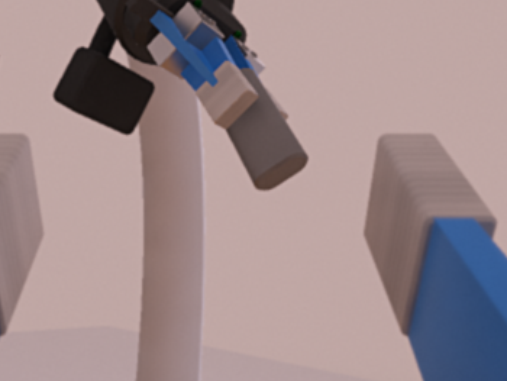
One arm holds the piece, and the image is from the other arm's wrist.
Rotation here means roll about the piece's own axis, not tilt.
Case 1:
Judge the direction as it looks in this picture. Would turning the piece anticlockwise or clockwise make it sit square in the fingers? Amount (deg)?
11° anticlockwise

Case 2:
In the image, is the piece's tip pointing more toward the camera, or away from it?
Toward

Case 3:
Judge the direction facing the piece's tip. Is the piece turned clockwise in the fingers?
Yes
